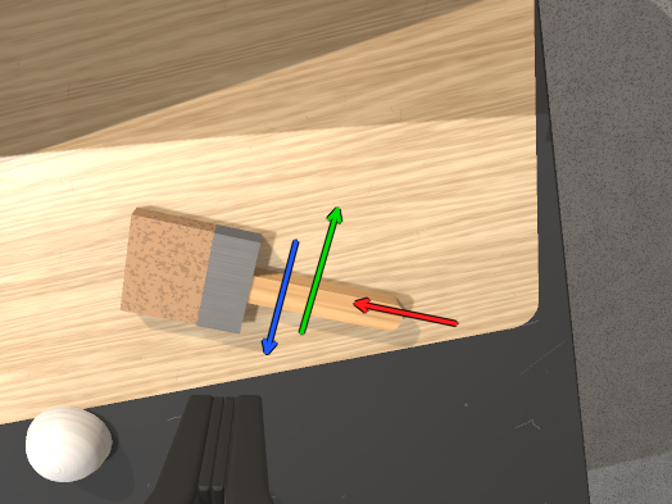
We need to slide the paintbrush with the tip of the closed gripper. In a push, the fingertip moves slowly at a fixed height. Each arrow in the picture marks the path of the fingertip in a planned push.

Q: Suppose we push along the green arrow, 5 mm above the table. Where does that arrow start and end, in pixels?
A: From (301, 332) to (337, 210)

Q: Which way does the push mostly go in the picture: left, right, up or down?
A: up

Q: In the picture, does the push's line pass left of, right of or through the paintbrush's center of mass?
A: Right of it

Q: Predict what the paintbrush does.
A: It slides, and turns counterclockwise by about 45° (seen from above).
